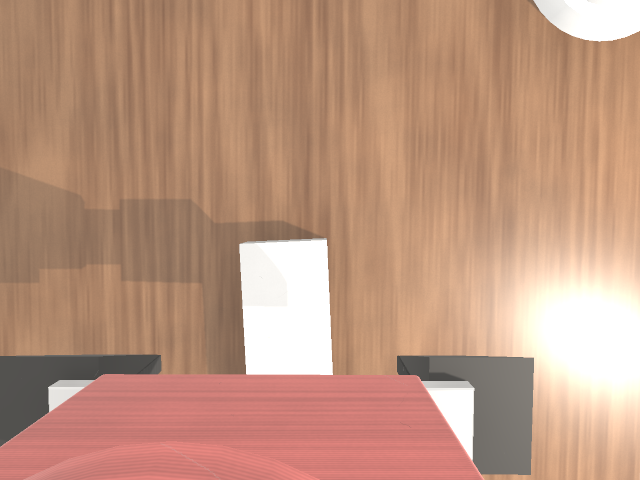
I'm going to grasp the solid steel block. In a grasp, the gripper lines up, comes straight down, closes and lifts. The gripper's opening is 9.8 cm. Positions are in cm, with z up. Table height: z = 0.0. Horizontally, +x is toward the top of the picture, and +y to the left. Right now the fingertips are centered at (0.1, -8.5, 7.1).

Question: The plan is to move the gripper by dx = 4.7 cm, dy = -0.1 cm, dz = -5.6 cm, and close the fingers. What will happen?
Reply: It swings in the fingers, since they grip too far from its center of mass.

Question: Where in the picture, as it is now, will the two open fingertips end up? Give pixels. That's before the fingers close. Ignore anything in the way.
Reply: (202, 243) and (380, 244)

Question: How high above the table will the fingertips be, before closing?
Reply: 1.5 cm
